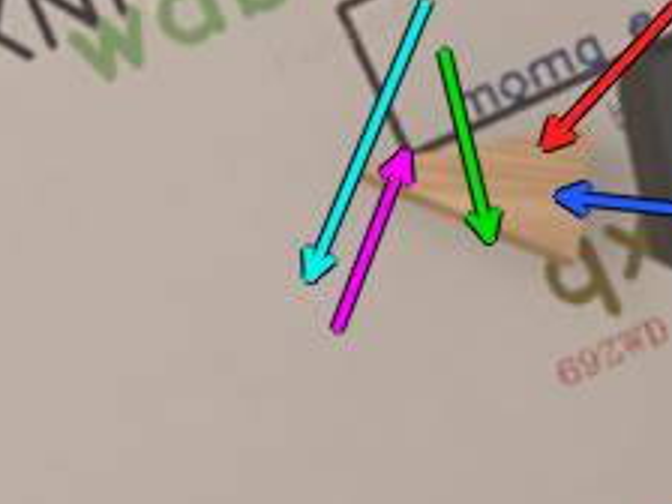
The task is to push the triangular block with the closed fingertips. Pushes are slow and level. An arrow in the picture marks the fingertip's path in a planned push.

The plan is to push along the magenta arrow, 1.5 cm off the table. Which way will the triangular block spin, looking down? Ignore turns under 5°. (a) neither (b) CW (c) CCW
b
